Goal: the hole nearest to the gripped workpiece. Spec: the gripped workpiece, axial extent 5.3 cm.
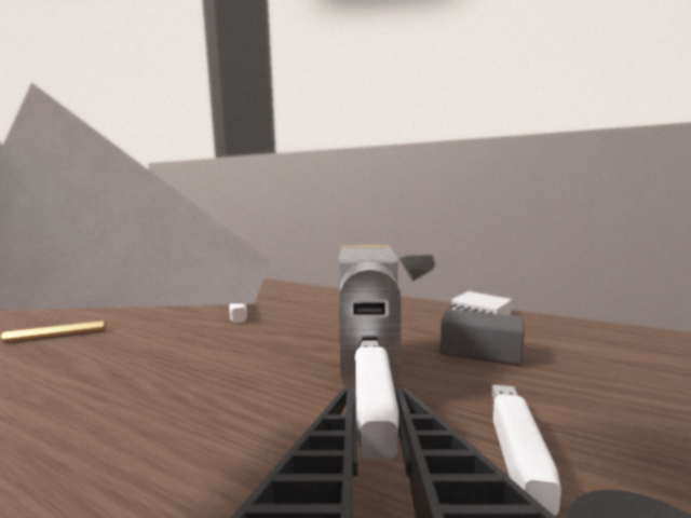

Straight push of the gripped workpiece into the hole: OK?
Yes. It's lined up and straight, so push it straight in.
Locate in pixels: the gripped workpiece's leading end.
[369, 349]
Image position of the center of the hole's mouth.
[369, 346]
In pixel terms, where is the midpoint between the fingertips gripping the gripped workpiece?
[374, 393]
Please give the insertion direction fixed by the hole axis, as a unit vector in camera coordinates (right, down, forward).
[0.02, -0.19, 0.98]
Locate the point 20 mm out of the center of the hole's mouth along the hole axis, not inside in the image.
[372, 370]
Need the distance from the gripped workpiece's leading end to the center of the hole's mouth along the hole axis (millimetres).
3.1
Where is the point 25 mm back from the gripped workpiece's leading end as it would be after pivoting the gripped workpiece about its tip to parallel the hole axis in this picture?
[373, 382]
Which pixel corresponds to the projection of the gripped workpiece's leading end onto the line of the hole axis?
[369, 349]
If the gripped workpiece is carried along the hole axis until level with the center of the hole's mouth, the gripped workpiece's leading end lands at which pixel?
[369, 346]
